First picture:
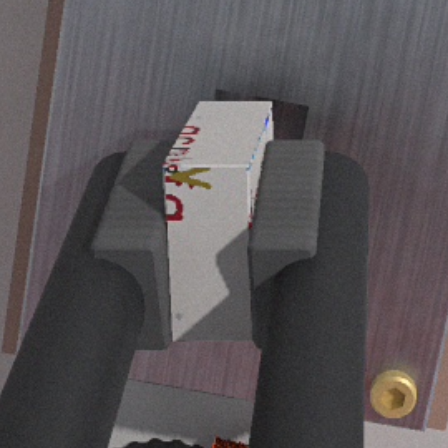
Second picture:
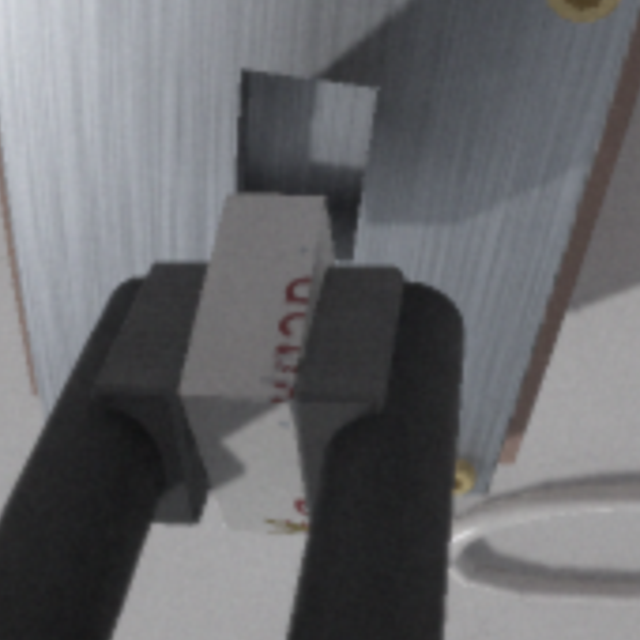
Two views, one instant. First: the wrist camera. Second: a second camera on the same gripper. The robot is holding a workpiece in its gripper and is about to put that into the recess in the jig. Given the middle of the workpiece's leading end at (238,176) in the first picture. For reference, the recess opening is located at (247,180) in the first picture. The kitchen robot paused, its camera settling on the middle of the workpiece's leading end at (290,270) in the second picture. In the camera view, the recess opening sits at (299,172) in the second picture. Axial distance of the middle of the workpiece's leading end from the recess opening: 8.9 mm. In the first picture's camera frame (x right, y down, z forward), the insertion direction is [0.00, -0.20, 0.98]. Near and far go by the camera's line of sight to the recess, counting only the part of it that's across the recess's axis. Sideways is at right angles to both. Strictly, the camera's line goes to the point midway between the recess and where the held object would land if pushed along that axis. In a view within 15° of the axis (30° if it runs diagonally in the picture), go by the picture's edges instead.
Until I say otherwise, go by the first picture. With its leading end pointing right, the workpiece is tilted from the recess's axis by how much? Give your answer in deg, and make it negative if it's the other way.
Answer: 0
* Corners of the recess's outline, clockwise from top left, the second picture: (240,68), (377,88), (352,262), (232,244)
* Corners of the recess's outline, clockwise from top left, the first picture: (215,88), (308,106), (278,269), (187,252)
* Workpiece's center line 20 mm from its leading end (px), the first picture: (211,247)
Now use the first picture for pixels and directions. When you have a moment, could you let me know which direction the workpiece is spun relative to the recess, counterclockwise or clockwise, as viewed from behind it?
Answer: Counterclockwise
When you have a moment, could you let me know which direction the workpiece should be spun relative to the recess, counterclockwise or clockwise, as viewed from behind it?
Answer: Clockwise
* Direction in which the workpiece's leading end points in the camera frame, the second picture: [0.00, -0.62, 0.79]
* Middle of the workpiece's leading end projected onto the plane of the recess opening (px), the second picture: (303,201)
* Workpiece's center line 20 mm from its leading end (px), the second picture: (258,453)
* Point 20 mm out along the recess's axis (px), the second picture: (268,339)
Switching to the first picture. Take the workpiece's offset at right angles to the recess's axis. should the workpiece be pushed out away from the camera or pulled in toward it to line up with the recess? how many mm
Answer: pushed out away from the camera, 4 mm
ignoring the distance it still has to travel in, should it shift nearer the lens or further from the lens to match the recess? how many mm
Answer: further from the lens, 4 mm
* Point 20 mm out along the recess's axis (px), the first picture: (224,244)
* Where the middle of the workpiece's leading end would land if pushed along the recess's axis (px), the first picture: (247,152)
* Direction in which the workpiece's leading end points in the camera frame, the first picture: [0.00, -0.21, 0.98]
